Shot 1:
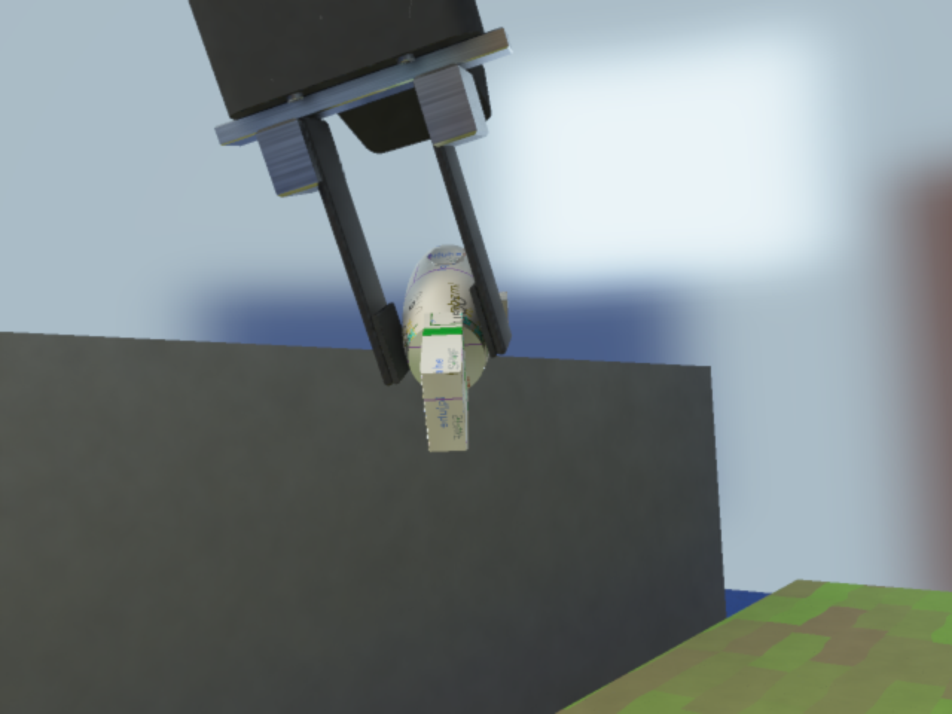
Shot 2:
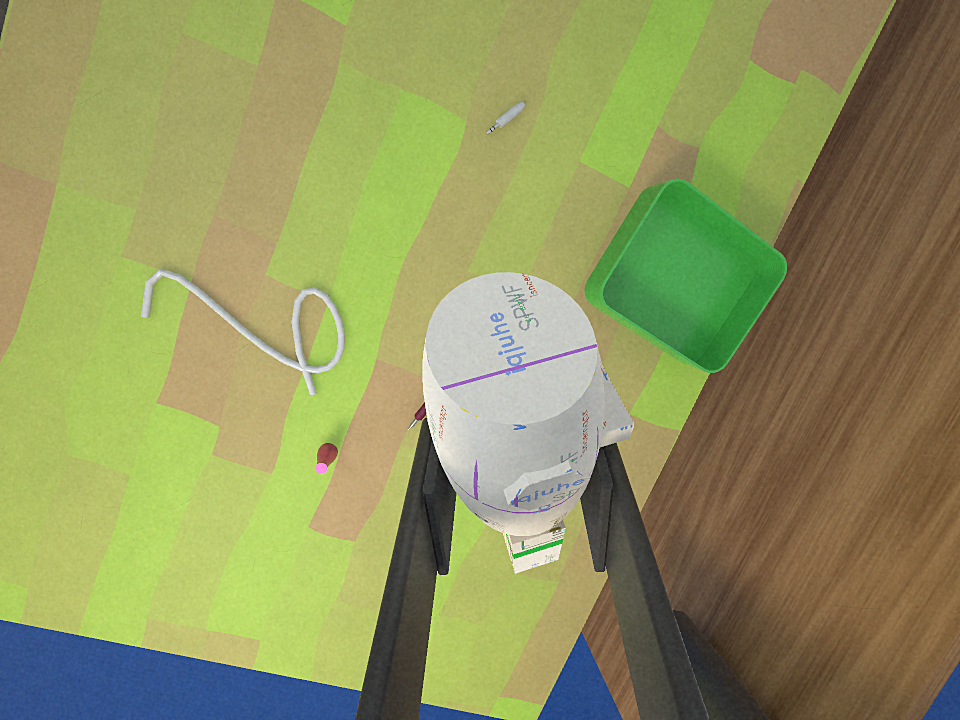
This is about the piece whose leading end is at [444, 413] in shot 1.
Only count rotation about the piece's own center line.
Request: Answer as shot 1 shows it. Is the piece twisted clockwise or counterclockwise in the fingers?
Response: clockwise

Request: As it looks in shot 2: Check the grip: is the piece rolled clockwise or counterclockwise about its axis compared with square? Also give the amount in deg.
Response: counterclockwise, 15.6°

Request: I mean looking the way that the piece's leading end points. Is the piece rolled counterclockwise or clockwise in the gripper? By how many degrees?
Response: counterclockwise, 15.6°
